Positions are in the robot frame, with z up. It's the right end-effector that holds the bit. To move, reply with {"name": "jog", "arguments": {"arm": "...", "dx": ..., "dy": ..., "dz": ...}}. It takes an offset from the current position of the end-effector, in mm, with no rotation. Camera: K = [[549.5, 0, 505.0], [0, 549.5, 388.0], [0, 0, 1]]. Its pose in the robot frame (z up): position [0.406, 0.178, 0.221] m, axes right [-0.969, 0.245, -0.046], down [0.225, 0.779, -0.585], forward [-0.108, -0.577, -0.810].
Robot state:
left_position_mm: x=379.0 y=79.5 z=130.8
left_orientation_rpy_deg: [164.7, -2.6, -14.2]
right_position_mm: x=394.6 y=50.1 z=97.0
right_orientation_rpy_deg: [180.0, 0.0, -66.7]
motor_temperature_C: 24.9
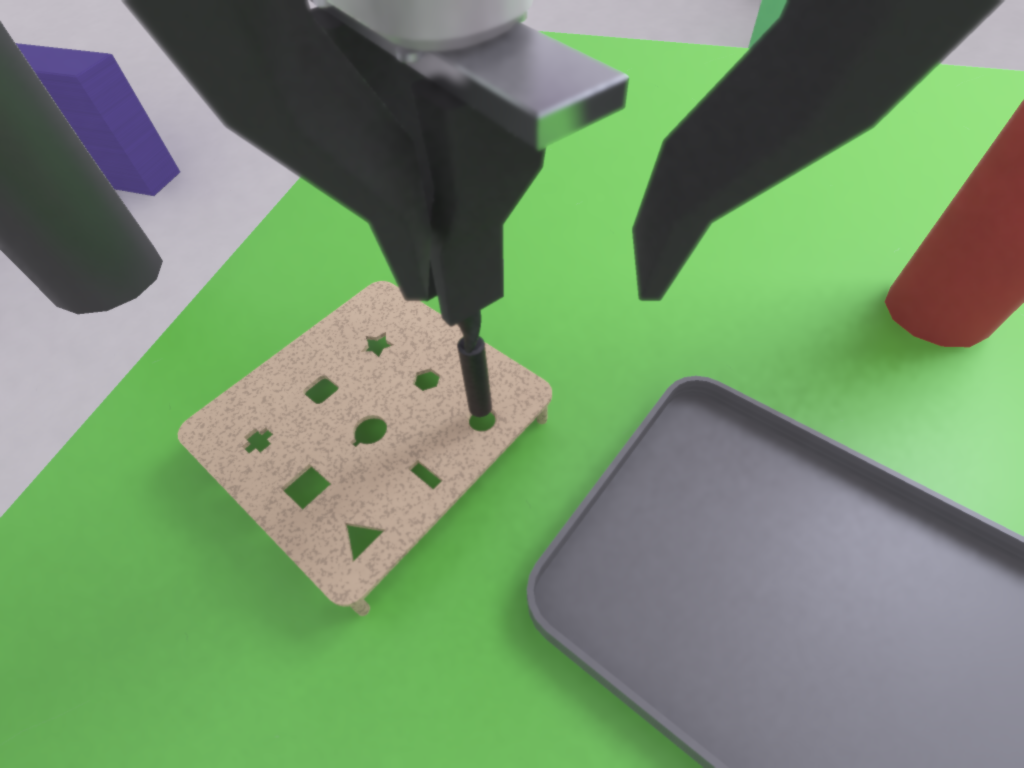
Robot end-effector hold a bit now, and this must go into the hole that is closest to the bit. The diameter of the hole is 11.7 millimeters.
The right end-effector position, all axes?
x=394.6 y=50.1 z=97.0
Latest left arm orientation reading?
[164.7, -2.6, -14.2]
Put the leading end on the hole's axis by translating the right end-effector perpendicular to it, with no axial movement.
{"name": "jog", "arguments": {"arm": "right", "dx": 0.2, "dy": 0.3, "dz": 0.0}}
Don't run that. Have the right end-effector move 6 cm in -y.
{"name": "jog", "arguments": {"arm": "right", "dx": 0.0, "dy": -60.0, "dz": 0.0}}
